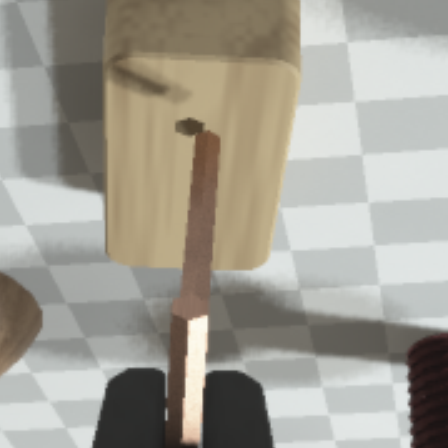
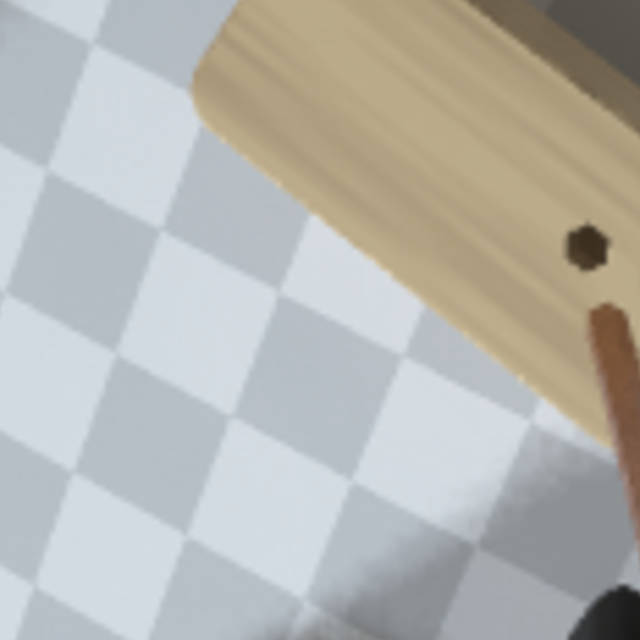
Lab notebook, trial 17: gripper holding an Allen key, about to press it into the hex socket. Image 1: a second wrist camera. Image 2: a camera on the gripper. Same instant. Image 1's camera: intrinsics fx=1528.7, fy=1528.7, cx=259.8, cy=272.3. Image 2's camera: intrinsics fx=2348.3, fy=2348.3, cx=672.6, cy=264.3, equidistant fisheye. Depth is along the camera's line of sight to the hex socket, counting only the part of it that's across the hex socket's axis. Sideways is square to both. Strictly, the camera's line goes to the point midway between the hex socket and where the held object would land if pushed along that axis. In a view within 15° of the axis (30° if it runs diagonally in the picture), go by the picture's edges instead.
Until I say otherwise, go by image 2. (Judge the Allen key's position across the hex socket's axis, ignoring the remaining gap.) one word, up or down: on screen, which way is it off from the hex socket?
down
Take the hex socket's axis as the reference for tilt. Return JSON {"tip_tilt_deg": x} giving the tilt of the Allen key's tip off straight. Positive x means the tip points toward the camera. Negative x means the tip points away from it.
{"tip_tilt_deg": -12}
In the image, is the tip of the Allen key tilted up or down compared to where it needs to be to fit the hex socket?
up
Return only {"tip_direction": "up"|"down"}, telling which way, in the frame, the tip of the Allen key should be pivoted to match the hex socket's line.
{"tip_direction": "down"}
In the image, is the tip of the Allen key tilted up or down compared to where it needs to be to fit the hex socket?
up
